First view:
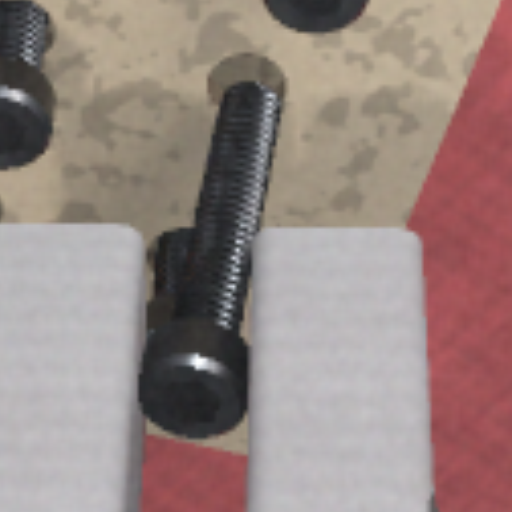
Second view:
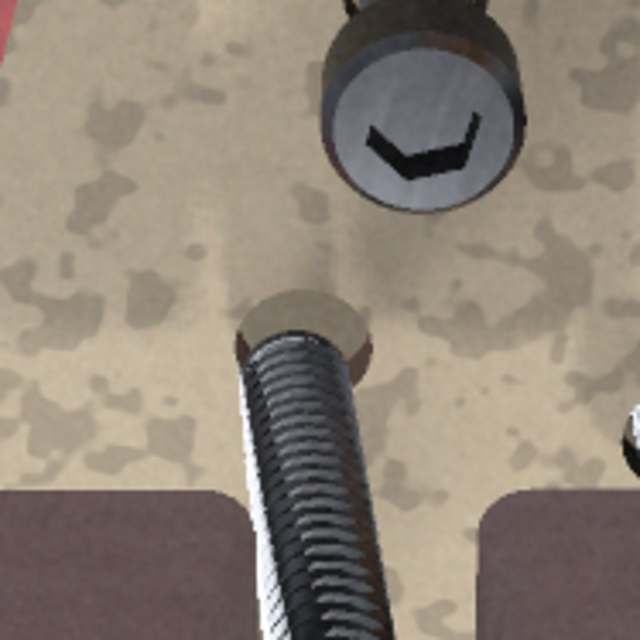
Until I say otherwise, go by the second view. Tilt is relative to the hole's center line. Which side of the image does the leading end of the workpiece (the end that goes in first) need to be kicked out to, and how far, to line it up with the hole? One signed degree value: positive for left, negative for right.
-6°
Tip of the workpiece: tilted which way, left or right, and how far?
6° to the left
